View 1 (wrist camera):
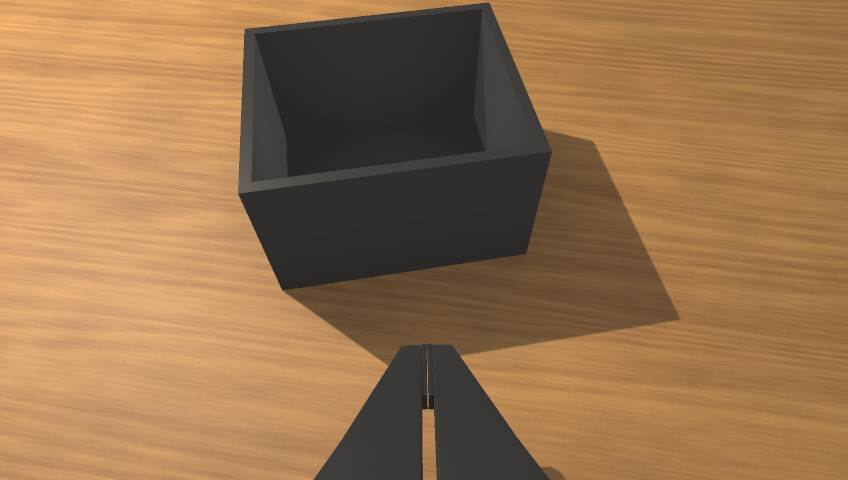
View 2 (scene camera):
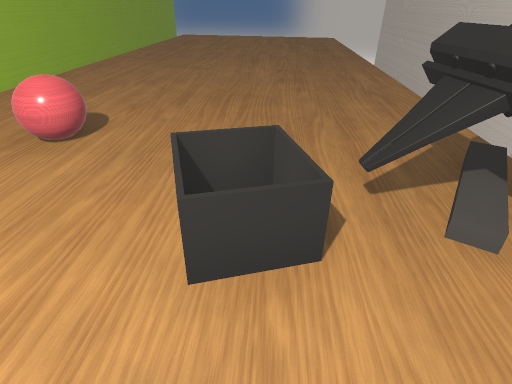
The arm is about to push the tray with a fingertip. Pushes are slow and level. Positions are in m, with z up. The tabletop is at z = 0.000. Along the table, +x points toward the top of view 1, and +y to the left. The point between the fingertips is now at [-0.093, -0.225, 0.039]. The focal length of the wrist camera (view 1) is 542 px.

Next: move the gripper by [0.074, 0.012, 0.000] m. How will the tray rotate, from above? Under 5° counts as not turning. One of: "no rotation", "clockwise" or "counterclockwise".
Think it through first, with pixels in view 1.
The push goes from [426, 350] to [393, 160].
In view 1, it goes mostly up.
The center of mass is at [388, 153]. Projected to the push's height, it's at [386, 125].
The push's line passes through the center of mass.
Pushing up, through the center of mass, slides it with almost no turn.
Answer: no rotation
